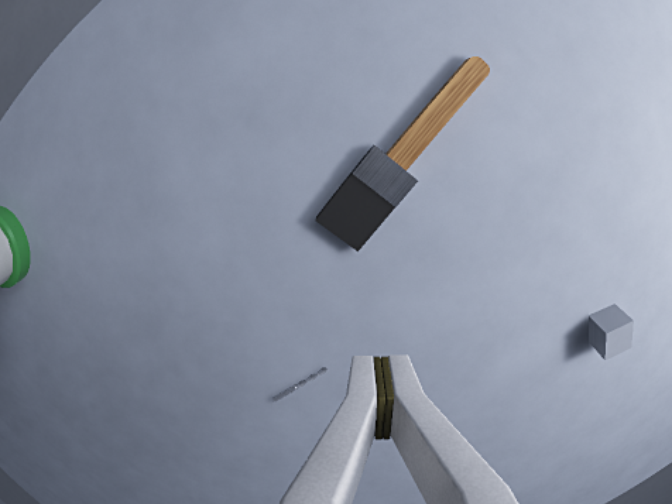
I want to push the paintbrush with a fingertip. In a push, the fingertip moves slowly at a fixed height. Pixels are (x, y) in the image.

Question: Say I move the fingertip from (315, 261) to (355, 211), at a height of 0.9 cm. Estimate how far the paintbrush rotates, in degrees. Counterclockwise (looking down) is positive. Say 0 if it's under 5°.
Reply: 0
